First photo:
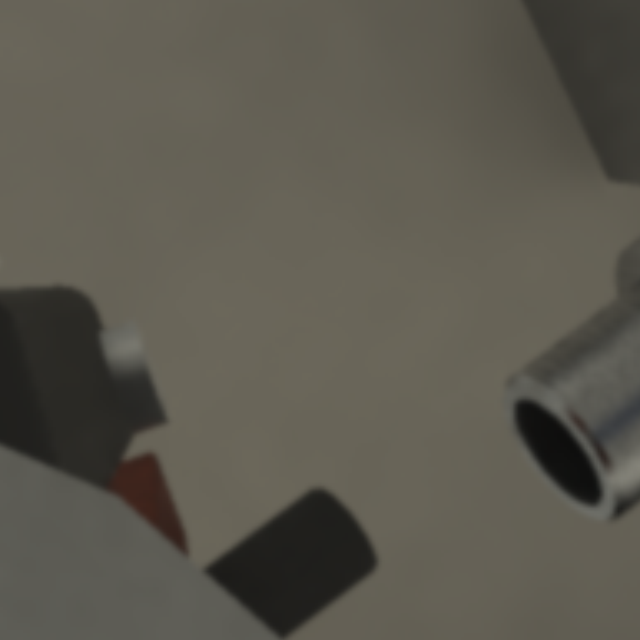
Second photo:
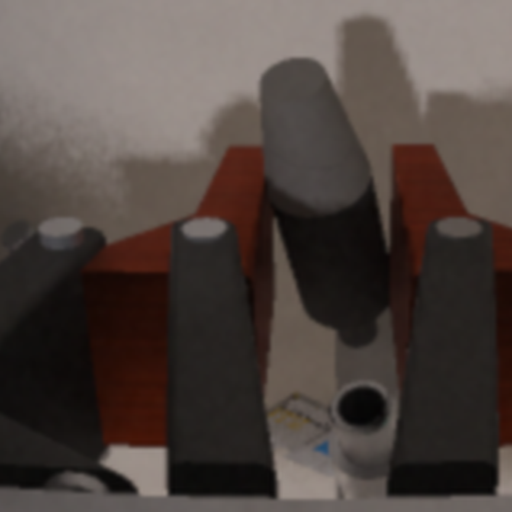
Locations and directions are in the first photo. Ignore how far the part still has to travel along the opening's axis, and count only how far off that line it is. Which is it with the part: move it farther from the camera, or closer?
Move it closer to the camera, 4 mm.
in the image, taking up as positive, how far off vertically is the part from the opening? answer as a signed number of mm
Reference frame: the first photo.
+4 mm
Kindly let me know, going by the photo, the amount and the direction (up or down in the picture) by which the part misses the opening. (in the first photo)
Up, 4 mm
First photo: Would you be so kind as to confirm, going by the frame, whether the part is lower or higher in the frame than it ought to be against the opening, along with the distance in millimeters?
Higher, 4 mm
